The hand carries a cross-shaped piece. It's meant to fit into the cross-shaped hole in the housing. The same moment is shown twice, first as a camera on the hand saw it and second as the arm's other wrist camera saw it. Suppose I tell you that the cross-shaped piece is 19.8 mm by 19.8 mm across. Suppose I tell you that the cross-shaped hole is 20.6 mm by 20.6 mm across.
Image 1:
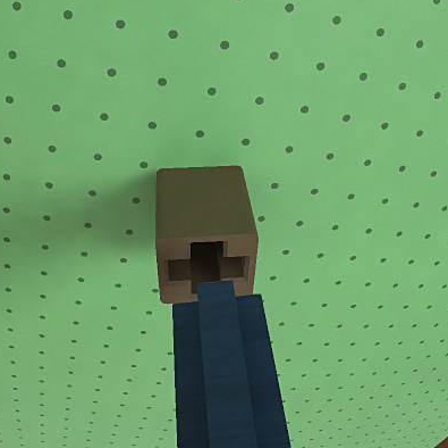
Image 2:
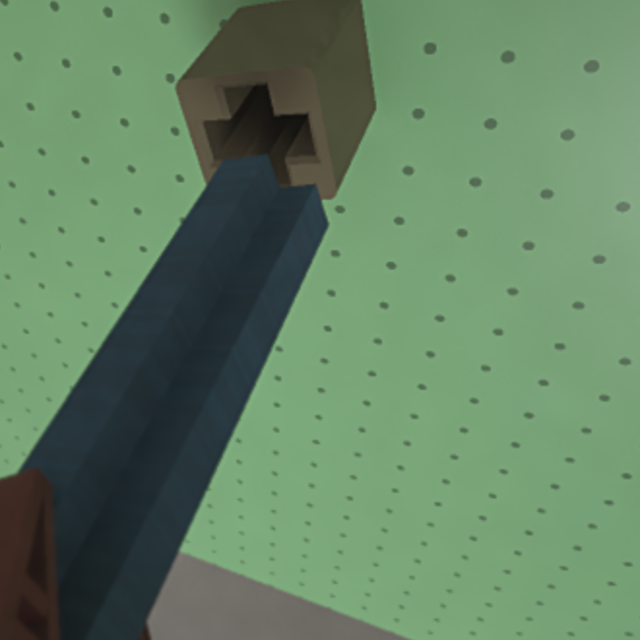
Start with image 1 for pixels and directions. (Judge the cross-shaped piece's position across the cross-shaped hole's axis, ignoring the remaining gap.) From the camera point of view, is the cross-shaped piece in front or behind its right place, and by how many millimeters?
In front, 8.4 mm

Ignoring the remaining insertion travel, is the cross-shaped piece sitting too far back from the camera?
No.

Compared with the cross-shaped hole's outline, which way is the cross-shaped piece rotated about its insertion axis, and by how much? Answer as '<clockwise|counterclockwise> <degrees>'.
counterclockwise 5

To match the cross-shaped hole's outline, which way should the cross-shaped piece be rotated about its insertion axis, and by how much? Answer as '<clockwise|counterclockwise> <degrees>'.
clockwise 5

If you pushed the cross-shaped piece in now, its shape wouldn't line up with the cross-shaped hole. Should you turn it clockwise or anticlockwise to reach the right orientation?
Turn it clockwise.

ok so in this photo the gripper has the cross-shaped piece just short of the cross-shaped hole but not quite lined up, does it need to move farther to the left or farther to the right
farther to the left
